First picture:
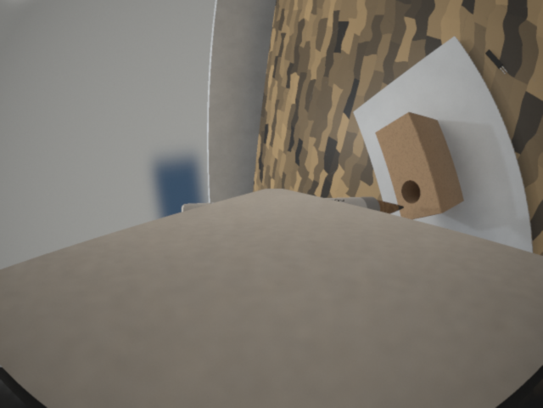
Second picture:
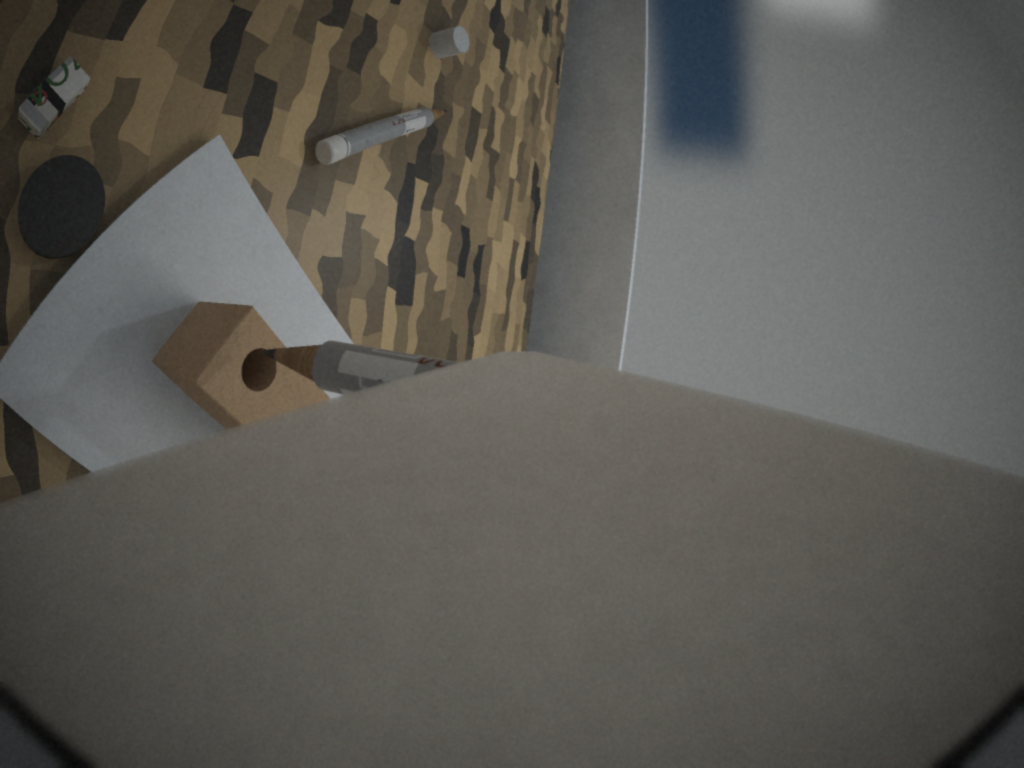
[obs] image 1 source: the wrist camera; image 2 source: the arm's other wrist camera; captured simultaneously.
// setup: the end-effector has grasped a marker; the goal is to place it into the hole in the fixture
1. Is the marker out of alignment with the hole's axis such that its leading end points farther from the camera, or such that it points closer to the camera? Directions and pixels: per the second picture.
closer
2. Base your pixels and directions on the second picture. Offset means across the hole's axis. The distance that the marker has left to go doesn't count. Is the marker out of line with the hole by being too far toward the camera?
Yes
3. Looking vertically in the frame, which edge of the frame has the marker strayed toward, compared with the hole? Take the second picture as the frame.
The top edge
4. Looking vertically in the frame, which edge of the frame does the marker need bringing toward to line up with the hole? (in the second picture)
The bottom edge
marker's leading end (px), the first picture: (403, 207)
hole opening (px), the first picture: (410, 192)
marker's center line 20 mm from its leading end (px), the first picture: (384, 208)
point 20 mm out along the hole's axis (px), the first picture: (396, 195)
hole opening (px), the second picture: (259, 369)
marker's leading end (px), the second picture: (264, 351)
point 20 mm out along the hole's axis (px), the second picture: (286, 377)
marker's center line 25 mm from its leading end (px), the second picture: (311, 361)
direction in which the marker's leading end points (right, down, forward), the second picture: [-0.96, -0.17, 0.24]
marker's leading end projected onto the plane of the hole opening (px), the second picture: (251, 348)
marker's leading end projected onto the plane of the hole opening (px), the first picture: (410, 204)
